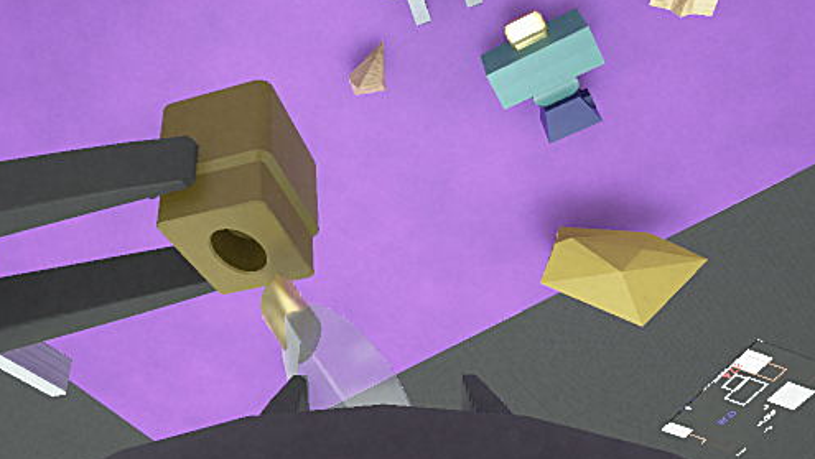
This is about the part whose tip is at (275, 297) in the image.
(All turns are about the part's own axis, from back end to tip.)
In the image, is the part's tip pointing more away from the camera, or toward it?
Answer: away

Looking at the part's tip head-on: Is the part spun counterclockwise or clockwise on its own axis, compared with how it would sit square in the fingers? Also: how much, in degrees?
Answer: 11° counterclockwise

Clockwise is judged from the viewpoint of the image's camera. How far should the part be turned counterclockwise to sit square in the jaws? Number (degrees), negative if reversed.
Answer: 11
